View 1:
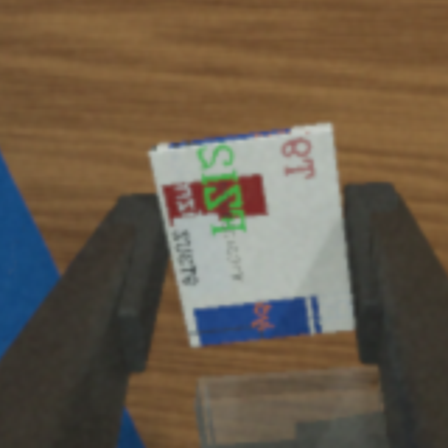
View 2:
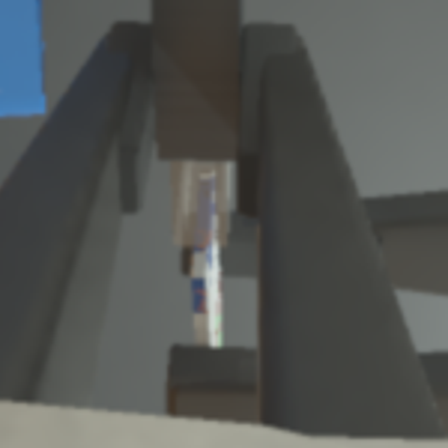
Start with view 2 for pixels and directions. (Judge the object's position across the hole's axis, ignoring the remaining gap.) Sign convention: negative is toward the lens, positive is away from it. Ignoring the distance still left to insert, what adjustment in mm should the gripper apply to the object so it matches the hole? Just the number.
-2.1
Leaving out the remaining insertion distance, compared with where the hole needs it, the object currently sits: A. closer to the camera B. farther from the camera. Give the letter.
B
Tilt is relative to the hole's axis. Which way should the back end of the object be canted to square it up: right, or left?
It should be canted left.
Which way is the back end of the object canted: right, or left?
It's canted right.
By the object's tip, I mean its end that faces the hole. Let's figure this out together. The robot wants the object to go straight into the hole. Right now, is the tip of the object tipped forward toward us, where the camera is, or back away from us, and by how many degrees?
Forward toward us, 2 degrees.
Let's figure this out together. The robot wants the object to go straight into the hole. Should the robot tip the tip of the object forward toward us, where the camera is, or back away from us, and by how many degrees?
Back away from us, 2 degrees.
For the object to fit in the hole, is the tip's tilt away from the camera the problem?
No
